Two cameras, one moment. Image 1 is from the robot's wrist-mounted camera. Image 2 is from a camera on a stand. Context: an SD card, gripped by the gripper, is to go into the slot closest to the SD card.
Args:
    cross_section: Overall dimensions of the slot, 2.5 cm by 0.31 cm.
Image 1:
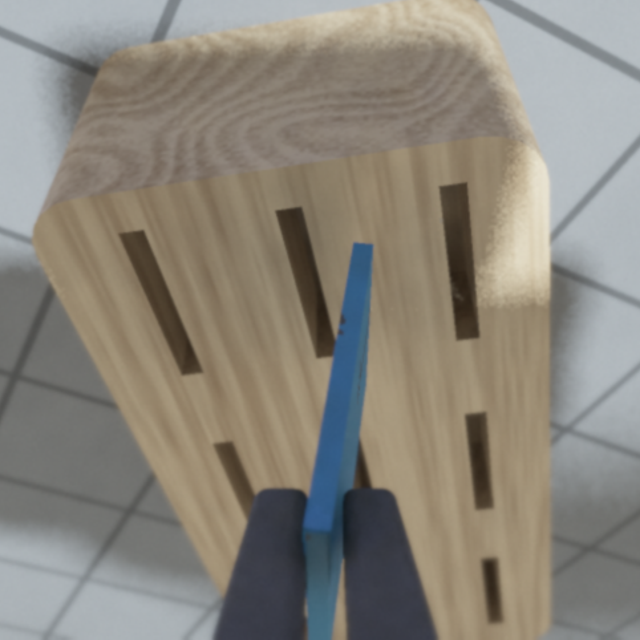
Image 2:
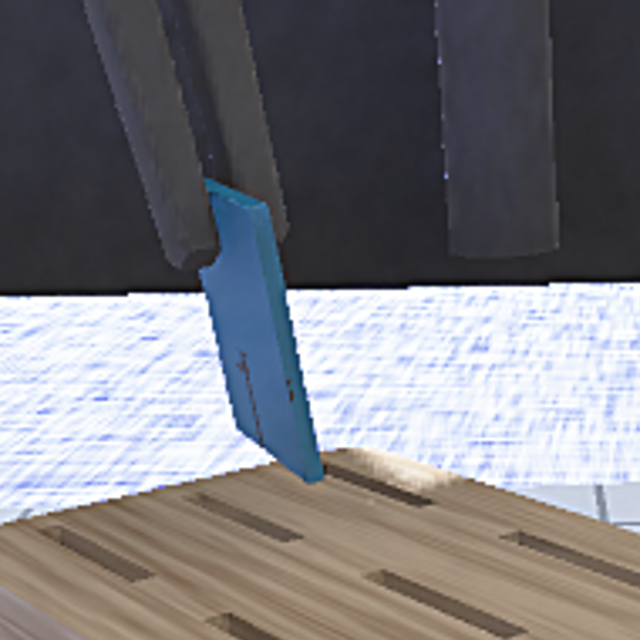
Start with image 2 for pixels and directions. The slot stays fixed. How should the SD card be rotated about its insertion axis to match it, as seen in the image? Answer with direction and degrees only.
counterclockwise 10 degrees
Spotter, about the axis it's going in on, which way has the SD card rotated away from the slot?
Clockwise
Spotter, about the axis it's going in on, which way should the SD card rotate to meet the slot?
Counterclockwise
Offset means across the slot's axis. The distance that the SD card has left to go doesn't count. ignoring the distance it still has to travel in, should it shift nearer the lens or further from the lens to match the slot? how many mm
nearer the lens, 3.1 mm
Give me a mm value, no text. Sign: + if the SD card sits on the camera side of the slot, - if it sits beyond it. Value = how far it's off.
-3.1
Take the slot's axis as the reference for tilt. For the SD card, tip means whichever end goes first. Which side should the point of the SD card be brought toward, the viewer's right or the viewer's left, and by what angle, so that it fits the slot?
The viewer's left, 7°
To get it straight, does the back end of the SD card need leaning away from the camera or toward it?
Away from the camera
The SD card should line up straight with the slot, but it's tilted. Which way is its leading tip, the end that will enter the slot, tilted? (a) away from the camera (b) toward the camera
a
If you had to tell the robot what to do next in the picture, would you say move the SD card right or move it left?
I'd say move it left.
